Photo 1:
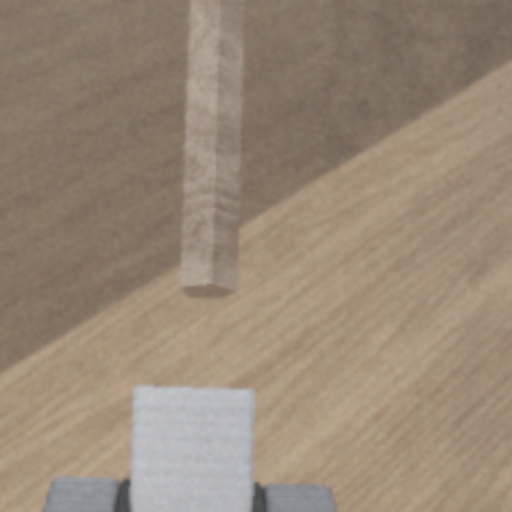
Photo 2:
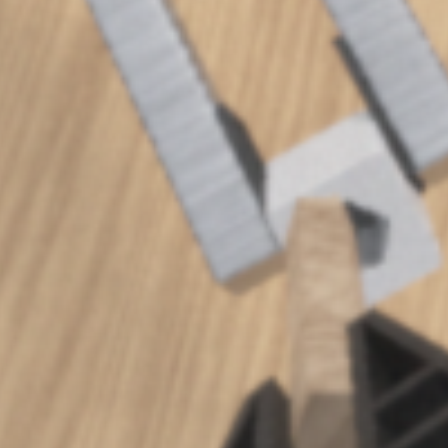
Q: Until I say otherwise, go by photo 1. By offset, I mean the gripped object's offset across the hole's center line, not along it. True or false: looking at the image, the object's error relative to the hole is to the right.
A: True
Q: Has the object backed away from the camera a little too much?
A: No
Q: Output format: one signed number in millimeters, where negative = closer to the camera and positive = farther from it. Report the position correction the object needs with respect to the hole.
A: 7.1
